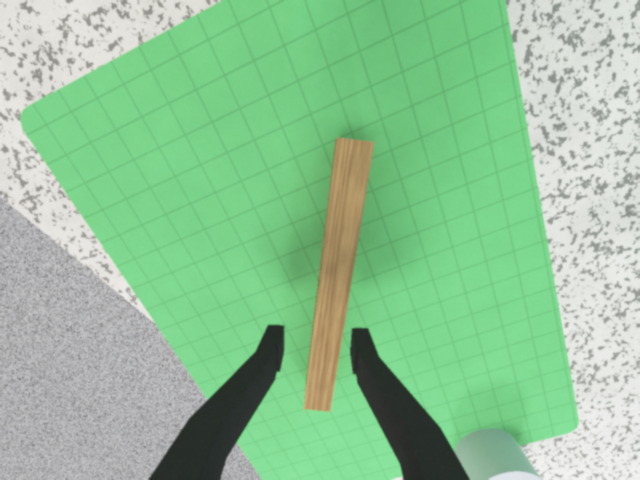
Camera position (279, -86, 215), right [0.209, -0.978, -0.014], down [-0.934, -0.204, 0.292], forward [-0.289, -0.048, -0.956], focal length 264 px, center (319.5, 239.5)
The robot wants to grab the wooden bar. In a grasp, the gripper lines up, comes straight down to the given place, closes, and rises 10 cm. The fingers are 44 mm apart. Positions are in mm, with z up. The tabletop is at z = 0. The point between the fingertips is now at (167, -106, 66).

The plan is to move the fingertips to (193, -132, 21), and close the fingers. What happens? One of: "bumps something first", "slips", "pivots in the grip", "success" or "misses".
bumps something first

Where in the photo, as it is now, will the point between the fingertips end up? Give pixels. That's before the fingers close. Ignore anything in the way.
(356, 281)

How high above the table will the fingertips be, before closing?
21 mm

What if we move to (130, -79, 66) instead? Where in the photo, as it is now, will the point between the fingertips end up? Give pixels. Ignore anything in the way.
(269, 374)

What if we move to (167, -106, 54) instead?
(318, 328)

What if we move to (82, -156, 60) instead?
(357, 434)

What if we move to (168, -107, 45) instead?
(320, 319)

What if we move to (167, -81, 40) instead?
(286, 310)

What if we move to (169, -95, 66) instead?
(302, 332)

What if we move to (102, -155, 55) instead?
(361, 409)

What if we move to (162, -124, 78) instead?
(343, 362)
